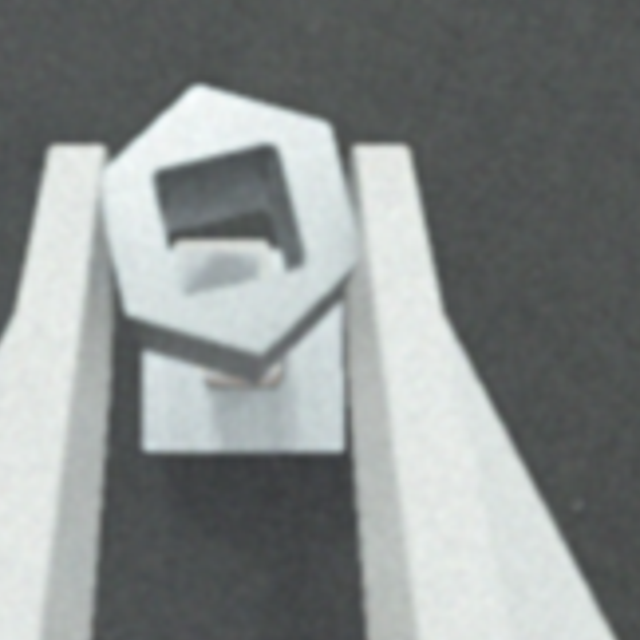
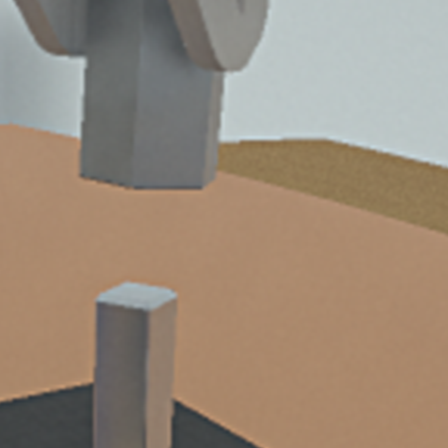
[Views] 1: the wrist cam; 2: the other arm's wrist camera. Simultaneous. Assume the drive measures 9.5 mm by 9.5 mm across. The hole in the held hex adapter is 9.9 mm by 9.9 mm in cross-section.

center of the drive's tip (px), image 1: (220, 288)
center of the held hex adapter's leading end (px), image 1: (228, 273)
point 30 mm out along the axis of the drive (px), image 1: (208, 255)
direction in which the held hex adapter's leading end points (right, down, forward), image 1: [0.00, 0.21, 0.98]
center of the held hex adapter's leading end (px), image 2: (148, 178)
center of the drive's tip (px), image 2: (137, 291)
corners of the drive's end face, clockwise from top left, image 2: (100, 293), (126, 281), (172, 289), (148, 301)
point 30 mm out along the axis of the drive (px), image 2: (143, 91)
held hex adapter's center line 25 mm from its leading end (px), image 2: (161, 7)
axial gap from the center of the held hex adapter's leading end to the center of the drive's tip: 17.3 mm
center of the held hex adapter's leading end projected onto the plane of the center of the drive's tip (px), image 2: (144, 292)
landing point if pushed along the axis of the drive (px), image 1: (234, 290)
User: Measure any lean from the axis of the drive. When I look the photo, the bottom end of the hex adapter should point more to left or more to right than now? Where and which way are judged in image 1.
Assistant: right
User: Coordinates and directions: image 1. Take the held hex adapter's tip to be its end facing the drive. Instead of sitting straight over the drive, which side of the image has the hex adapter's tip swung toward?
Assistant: Left
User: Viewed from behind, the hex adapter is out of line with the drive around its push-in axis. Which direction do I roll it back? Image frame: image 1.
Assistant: Clockwise
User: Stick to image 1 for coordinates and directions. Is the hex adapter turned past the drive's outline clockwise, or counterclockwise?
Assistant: counterclockwise
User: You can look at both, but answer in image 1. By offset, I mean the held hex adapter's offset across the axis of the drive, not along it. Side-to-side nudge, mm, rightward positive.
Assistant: -1.3 mm
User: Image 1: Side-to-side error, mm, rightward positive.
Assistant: 1.3 mm
